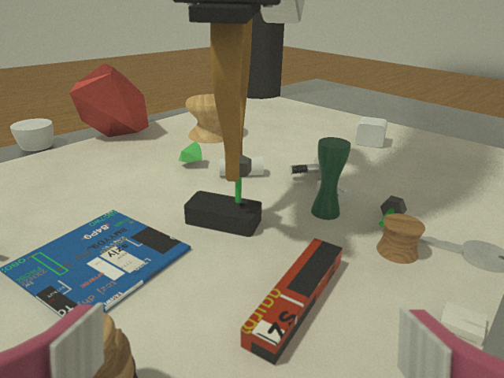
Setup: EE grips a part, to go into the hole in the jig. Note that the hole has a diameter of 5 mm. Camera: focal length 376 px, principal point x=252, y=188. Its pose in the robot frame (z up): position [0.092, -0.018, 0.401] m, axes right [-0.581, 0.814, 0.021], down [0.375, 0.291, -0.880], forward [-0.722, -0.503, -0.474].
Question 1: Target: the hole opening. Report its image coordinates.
x=242, y=204
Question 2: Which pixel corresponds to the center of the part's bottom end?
x=238, y=201
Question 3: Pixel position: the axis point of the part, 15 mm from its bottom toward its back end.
x=238, y=181
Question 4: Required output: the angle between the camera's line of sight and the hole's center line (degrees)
59°
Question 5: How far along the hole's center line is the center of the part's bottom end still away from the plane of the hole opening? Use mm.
5.5 mm
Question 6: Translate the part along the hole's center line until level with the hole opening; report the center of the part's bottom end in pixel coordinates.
x=238, y=208
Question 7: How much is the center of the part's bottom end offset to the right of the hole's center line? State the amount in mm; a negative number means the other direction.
-3.1
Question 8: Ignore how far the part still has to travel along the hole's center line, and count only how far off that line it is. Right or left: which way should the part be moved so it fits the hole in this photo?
right
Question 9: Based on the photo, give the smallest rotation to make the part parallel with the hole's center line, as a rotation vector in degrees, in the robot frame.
[0, 0, 0]
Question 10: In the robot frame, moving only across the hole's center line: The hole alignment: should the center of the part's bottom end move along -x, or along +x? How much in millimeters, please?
-x, 5.6 mm
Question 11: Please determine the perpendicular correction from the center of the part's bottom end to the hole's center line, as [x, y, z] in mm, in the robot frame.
[-5.6, -0.4, 0.0]
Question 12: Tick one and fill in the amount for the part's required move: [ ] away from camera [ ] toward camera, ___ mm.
Away from camera, 4.8 mm
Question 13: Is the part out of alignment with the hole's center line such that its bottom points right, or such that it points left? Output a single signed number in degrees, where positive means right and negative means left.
0
